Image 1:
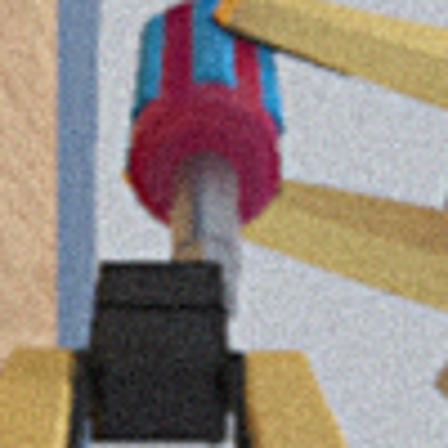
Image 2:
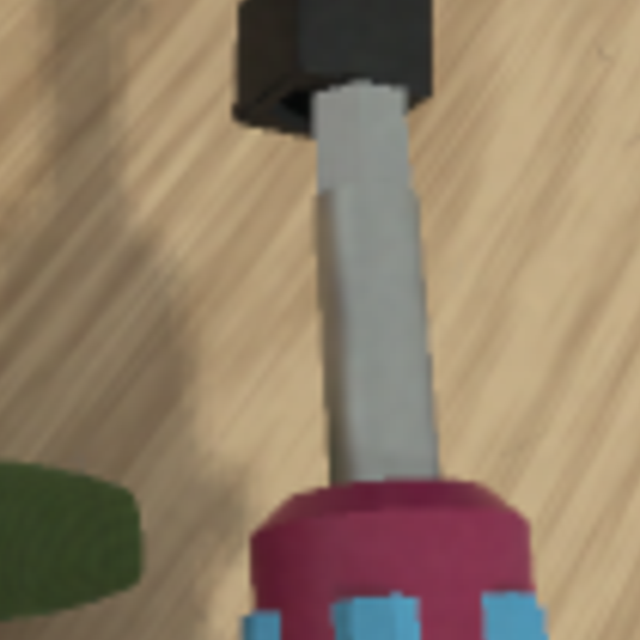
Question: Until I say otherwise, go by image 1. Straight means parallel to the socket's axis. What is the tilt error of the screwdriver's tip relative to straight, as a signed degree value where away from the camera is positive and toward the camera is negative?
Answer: +4°

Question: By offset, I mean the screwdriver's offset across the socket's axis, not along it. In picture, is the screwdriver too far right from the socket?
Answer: Yes

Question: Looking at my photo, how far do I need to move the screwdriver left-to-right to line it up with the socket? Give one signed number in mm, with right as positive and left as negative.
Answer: -5.6 mm

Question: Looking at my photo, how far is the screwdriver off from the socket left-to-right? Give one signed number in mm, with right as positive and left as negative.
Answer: +5.6 mm
